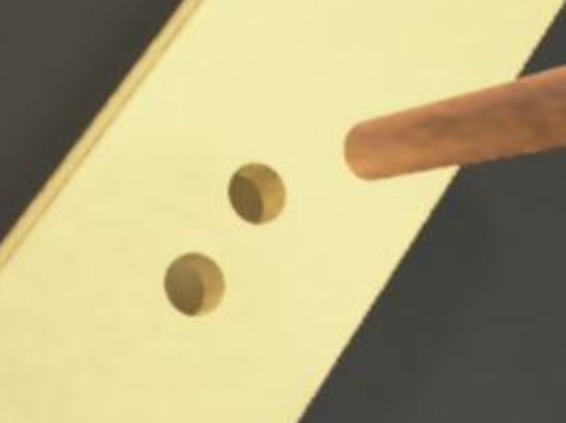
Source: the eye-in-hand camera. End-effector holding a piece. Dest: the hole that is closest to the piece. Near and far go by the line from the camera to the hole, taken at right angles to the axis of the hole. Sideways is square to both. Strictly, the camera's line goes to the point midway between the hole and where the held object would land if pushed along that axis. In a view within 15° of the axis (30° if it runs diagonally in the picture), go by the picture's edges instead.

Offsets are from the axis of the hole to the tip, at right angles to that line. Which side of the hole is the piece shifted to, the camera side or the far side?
The far side, 2.7 mm.
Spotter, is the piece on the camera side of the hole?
No
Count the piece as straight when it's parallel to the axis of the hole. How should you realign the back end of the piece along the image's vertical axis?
Tilt it up
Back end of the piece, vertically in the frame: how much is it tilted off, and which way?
7°, down
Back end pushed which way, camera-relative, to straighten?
Toward the camera.
